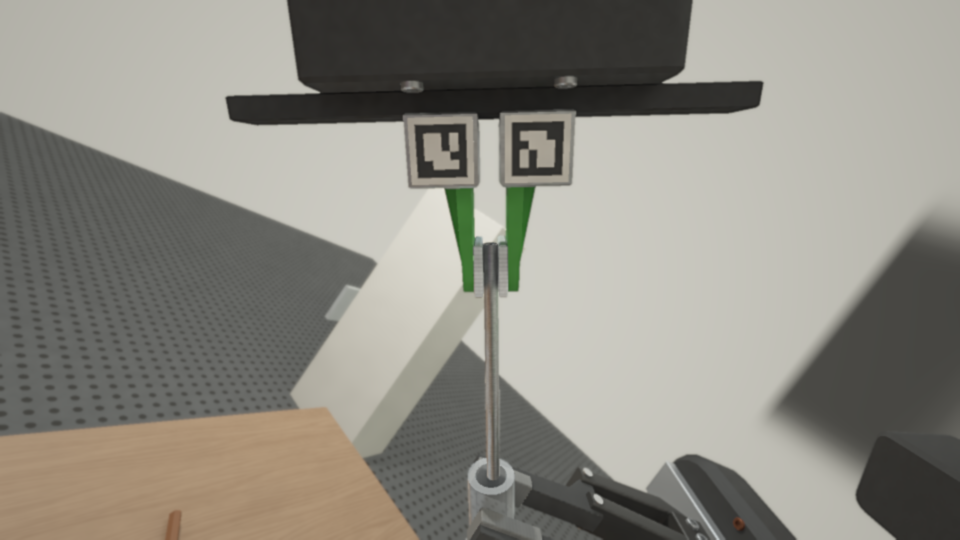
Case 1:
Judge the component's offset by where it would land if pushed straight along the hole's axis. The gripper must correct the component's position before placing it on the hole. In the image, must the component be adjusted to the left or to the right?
To the left
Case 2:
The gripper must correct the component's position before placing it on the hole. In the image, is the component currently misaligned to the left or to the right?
To the right
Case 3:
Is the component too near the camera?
Yes
